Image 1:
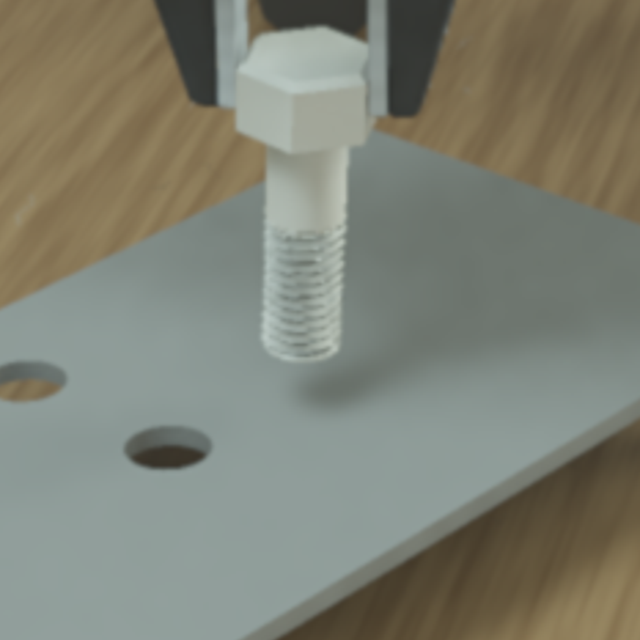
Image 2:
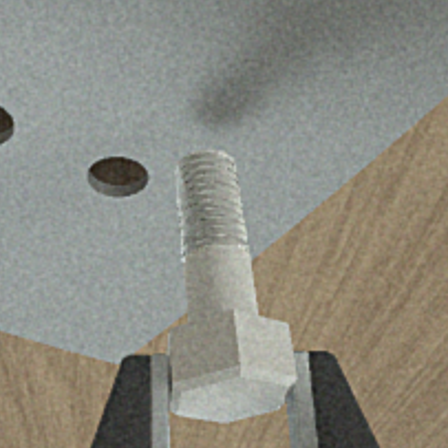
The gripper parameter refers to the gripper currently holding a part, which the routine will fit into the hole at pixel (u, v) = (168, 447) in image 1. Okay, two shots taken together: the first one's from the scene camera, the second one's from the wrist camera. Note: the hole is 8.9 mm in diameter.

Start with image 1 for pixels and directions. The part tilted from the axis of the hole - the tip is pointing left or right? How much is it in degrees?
Left, 2°
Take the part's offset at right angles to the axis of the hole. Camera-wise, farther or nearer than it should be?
Farther
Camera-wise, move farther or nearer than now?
Nearer
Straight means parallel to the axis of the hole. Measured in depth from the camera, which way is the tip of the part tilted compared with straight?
Away from the camera
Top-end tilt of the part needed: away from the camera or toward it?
The top end needs tilting 2° away from the camera.
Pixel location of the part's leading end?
(301, 344)
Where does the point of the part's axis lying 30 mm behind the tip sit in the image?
(309, 69)
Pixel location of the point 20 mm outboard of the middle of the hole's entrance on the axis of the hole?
(159, 268)
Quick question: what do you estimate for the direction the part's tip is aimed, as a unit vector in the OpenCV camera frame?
[0.01, 0.81, 0.58]
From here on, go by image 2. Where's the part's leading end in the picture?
(205, 168)
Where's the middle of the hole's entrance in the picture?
(117, 177)
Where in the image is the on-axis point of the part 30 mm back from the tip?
(230, 388)
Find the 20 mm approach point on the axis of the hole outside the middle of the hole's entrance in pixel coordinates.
(113, 296)
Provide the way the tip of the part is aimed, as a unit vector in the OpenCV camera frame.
[-0.05, -0.76, 0.65]
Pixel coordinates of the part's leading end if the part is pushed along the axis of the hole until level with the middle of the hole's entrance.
(202, 127)
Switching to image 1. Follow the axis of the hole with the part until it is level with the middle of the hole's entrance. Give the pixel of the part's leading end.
(302, 407)
